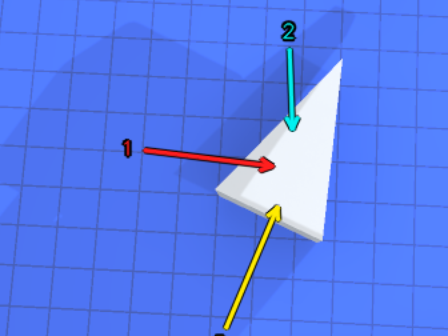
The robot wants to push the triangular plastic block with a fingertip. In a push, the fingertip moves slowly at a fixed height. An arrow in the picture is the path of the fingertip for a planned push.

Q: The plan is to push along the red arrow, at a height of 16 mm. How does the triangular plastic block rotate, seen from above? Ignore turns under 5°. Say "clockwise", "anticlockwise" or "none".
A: anticlockwise
